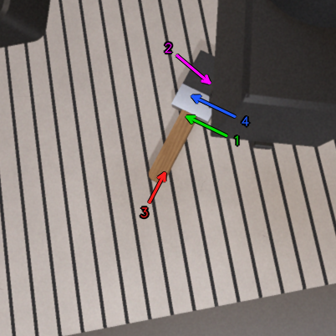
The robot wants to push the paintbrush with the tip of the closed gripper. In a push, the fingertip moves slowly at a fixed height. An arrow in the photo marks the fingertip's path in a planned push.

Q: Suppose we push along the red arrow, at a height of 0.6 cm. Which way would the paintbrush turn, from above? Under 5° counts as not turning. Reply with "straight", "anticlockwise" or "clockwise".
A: straight
